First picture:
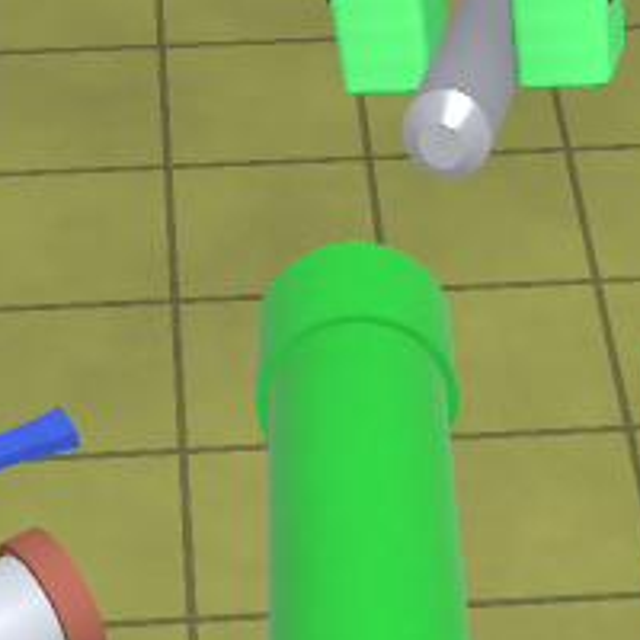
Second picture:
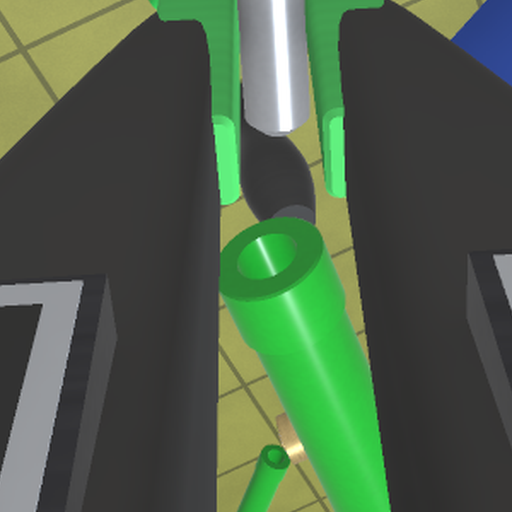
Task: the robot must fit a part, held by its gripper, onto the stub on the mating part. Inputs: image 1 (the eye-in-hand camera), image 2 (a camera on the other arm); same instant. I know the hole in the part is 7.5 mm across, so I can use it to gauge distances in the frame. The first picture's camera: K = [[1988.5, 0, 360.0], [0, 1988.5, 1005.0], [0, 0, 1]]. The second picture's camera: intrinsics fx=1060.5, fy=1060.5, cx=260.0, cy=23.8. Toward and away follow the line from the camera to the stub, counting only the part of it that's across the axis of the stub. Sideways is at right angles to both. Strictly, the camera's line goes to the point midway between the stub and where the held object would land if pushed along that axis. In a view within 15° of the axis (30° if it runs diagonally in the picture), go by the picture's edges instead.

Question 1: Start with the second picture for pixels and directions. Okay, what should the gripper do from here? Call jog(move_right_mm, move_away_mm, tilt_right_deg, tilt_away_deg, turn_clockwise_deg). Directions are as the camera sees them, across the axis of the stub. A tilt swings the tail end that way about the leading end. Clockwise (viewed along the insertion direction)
jog(2.2, -3.0, -16, -2, 0)
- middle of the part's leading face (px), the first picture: [353, 328]
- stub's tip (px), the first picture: [441, 146]
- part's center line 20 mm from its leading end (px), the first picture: [362, 506]
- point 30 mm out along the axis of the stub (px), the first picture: [338, 379]
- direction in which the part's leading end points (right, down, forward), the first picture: [-0.03, -0.78, 0.62]
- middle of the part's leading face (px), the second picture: [267, 255]
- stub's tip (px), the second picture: [278, 127]
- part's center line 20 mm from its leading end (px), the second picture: [319, 370]
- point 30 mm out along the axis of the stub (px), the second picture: [291, 340]
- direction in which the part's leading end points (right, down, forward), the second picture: [-0.33, -0.83, -0.46]
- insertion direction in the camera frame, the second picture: [-0.06, -0.89, -0.45]
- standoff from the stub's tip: 19.5 mm
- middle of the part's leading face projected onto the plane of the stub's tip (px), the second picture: [257, 114]
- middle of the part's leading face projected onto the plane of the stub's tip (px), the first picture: [418, 183]
